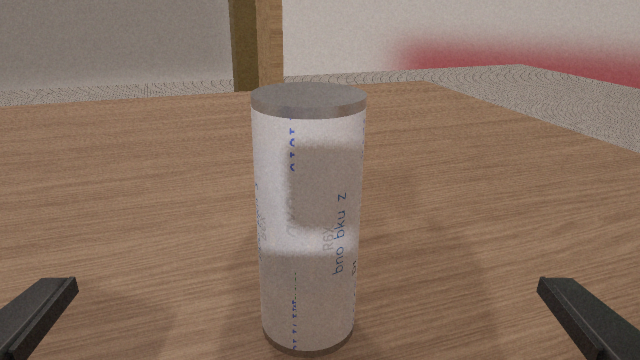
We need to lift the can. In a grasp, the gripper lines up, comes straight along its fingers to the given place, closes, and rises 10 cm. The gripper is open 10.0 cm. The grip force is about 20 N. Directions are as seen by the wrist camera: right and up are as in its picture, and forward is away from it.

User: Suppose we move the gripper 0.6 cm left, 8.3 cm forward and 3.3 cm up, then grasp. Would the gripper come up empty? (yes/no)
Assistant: yes

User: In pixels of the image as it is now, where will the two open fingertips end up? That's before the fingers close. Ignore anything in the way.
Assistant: (177, 153) and (422, 154)
